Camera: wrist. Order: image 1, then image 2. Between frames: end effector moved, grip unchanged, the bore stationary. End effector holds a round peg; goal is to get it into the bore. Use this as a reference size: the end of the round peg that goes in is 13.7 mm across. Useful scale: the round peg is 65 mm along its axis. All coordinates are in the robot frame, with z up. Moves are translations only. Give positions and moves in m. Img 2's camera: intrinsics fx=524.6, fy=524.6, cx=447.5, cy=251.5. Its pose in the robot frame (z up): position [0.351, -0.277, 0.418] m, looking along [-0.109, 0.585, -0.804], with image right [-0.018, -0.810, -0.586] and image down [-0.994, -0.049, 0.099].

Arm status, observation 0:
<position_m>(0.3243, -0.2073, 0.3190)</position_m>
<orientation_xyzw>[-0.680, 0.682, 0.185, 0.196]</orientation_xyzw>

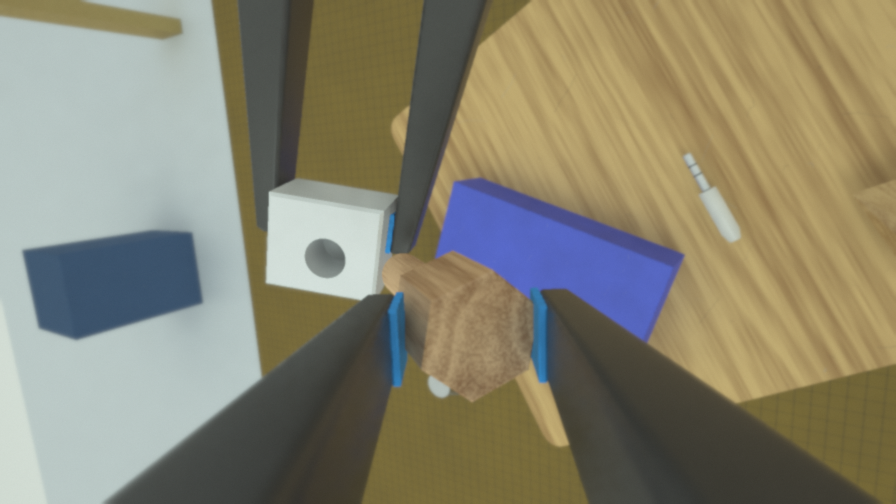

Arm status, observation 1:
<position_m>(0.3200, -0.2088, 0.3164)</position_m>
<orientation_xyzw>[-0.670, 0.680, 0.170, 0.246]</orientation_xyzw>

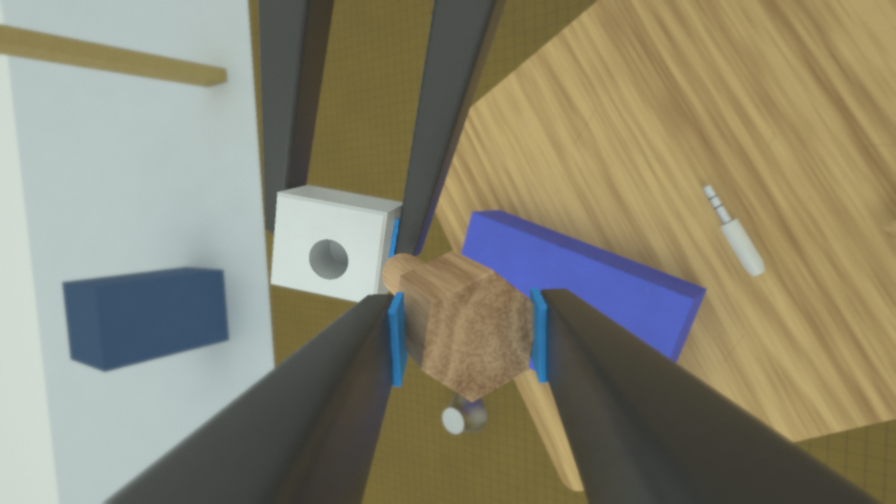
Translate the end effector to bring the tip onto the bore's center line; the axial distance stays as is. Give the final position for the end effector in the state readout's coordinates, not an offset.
(0.3223, -0.1825, 0.3297)
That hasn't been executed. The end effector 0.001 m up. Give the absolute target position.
(0.3200, -0.2088, 0.3174)
